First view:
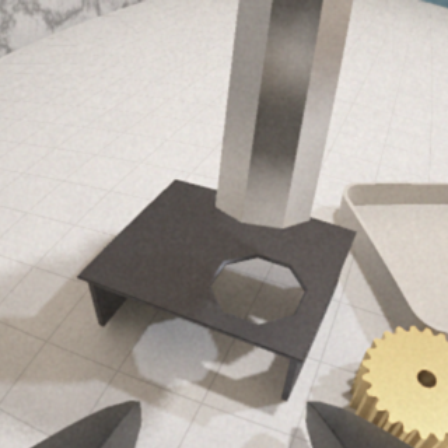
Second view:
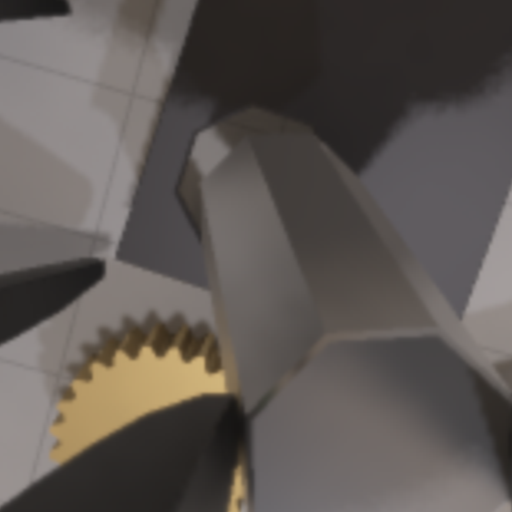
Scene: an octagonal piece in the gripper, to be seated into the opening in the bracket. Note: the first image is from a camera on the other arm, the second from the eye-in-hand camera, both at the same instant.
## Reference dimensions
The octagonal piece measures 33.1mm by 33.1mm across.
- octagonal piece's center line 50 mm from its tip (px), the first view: (284, 70)
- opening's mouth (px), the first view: (258, 286)
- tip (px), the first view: (262, 206)
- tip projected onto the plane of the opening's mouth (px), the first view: (256, 273)
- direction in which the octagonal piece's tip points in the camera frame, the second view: [-0.18, -0.23, 0.96]
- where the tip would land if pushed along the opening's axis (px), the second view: (290, 182)
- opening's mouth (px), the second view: (258, 187)

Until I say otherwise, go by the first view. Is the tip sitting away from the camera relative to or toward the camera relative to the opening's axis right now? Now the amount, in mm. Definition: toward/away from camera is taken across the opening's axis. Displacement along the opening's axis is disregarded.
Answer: away, 7.6 mm

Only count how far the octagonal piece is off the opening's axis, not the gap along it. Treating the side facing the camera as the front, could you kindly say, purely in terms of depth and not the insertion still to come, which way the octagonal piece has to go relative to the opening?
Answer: Toward the front
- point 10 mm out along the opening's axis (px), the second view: (254, 195)
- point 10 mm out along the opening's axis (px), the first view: (260, 267)
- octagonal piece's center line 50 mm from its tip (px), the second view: (310, 283)

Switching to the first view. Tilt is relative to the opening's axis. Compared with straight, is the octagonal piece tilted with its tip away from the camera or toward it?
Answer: It's tilted with its tip toward the camera.
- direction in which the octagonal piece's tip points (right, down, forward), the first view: [-0.11, 0.76, 0.64]
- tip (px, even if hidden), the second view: (280, 210)
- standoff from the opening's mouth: 33.0 mm

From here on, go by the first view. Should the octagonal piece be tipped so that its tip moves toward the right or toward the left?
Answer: Its tip should move toward the right.

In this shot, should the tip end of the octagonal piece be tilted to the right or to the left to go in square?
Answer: It should be tilted to the right.
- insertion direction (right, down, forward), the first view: [-0.03, 0.65, 0.76]
